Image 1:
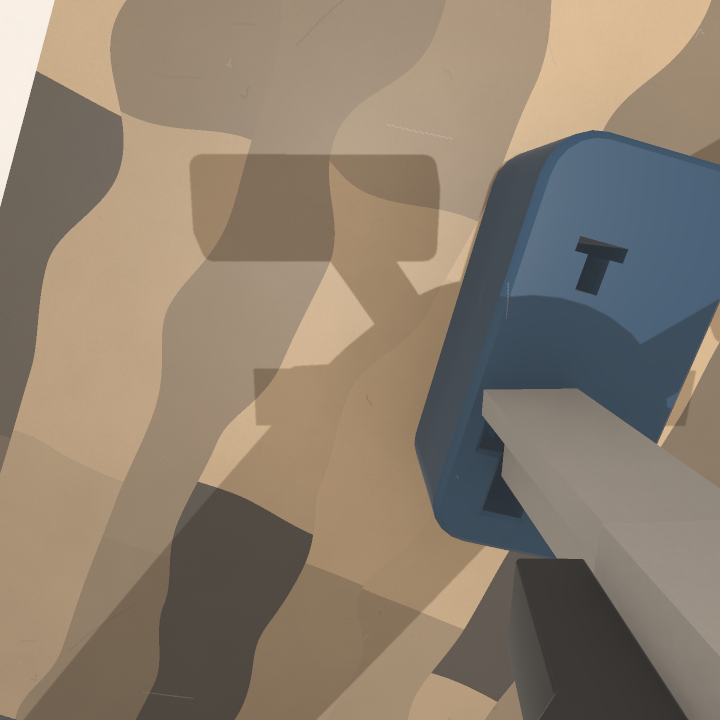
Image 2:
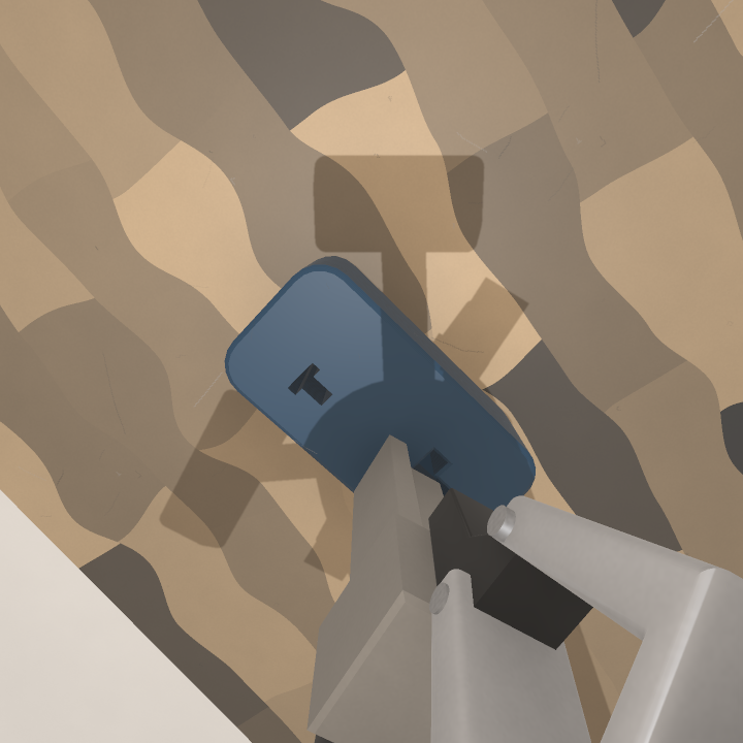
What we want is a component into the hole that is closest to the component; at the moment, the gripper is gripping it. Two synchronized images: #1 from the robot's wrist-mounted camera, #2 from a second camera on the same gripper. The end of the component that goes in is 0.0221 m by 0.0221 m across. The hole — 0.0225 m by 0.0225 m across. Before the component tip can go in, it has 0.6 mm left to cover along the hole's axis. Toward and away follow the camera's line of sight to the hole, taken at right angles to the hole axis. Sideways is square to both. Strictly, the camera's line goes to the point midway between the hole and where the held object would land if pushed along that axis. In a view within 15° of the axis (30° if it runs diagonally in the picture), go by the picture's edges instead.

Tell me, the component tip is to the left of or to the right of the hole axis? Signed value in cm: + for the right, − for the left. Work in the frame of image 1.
0.78
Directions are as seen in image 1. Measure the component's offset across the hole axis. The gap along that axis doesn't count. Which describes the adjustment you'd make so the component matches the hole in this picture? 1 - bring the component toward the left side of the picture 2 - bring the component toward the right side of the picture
1
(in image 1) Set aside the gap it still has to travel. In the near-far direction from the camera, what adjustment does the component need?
Move it farther from the camera.
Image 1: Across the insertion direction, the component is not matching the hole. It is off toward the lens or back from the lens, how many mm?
Toward the lens, 9.4 mm.
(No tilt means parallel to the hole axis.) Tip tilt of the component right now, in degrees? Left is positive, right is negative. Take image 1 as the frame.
+2°
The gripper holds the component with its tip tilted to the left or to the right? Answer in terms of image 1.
The tip is tilted to the left.
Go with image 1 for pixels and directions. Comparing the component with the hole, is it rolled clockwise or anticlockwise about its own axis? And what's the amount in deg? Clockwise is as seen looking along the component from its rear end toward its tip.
14 deg anticlockwise
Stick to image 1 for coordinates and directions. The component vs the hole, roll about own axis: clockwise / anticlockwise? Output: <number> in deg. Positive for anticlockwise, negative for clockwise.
14
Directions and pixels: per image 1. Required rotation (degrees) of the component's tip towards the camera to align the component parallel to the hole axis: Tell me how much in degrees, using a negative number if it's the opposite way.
-2
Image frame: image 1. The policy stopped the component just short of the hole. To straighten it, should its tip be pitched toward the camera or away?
Its tip should be pitched away from the camera.
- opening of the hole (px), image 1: (517, 477)
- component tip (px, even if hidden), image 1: (524, 431)
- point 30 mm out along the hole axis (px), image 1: (567, 554)
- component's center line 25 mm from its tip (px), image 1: (573, 485)
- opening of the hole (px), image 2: (433, 496)
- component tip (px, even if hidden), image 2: (401, 478)
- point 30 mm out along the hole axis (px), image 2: (443, 552)
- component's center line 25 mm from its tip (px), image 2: (407, 518)
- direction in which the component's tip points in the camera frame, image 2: [-0.01, -0.24, 0.97]
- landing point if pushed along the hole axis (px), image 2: (401, 477)
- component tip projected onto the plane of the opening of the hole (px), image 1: (523, 430)
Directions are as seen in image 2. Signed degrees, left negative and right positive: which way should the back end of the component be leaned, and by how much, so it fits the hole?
-2°
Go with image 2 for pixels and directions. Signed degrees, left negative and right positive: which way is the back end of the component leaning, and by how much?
+2°
